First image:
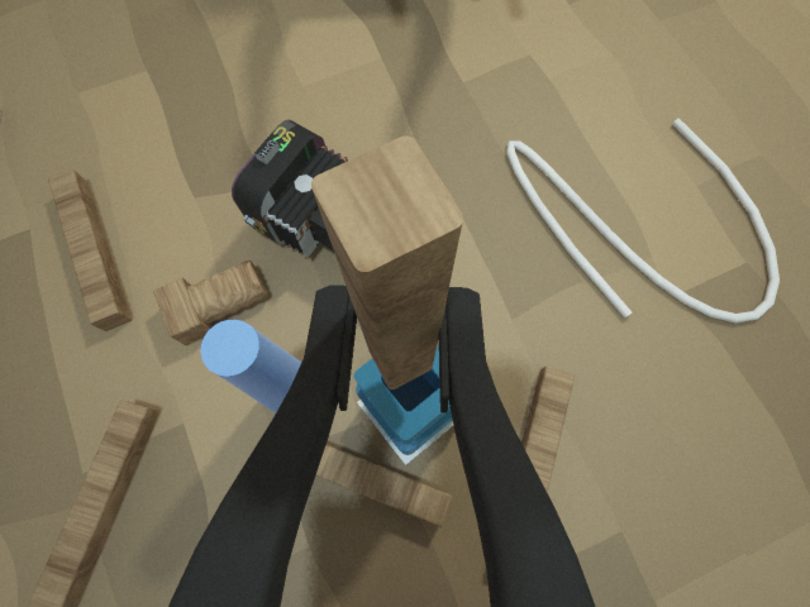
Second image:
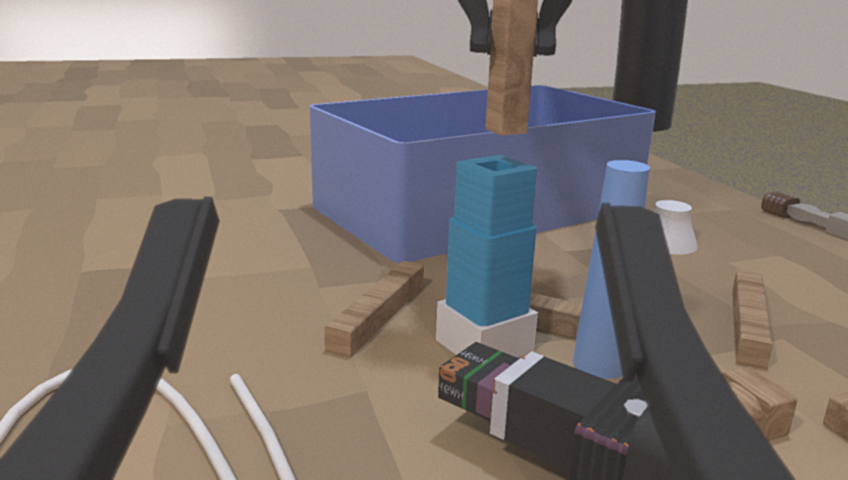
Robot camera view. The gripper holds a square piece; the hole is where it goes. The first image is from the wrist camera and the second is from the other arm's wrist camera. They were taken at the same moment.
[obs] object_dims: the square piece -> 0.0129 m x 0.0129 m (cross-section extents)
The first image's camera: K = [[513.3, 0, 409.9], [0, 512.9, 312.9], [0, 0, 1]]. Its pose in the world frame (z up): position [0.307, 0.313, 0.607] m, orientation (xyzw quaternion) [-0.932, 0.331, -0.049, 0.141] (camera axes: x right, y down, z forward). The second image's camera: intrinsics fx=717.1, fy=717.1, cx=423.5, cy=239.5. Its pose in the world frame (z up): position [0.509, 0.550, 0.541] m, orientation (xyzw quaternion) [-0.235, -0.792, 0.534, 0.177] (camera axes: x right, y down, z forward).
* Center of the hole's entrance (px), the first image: (411, 380)
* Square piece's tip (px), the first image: (400, 357)
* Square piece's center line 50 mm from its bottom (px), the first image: (394, 294)
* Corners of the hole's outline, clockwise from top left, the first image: (378, 377), (414, 348), (444, 384), (407, 413)
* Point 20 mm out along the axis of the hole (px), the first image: (411, 366)
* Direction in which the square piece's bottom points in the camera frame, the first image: [0.00, 0.29, 0.96]
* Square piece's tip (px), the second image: (506, 130)
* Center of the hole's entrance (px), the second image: (496, 164)
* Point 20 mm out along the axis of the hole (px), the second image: (500, 116)
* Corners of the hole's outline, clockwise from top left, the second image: (474, 163), (498, 159), (519, 166), (494, 171)
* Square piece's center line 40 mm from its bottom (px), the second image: (513, 26)
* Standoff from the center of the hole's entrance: 15.1 mm
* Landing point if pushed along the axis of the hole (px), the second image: (503, 167)
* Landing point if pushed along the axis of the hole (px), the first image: (401, 369)
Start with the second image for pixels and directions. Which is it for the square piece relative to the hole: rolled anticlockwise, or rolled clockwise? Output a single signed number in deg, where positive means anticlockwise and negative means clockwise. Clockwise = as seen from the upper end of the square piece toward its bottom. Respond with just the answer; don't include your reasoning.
-11
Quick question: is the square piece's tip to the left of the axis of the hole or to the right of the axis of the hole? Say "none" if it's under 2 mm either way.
Right
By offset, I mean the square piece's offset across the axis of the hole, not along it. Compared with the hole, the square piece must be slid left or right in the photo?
Left
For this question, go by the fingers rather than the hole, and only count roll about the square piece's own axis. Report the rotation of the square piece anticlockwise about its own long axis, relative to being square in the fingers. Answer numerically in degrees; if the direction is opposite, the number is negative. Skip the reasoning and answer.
+29
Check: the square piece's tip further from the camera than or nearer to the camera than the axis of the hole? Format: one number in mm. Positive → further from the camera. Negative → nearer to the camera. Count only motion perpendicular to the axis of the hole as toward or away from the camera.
-3.3
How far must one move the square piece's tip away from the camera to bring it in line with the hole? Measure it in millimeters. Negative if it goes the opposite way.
+3.3
